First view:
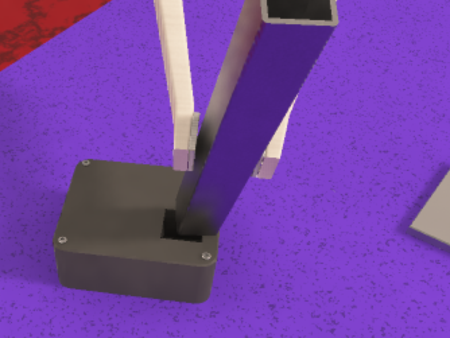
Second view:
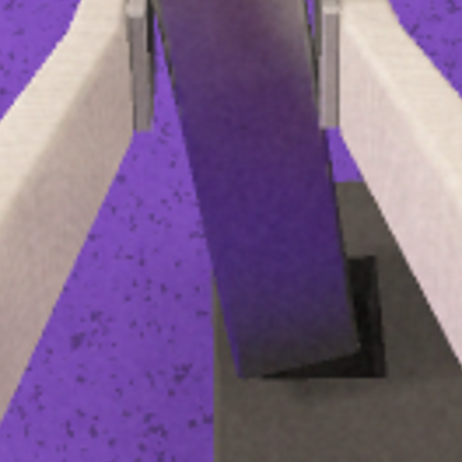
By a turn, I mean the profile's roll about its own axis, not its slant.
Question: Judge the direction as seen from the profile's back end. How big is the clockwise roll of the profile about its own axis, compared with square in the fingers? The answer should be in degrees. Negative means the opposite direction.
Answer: -9
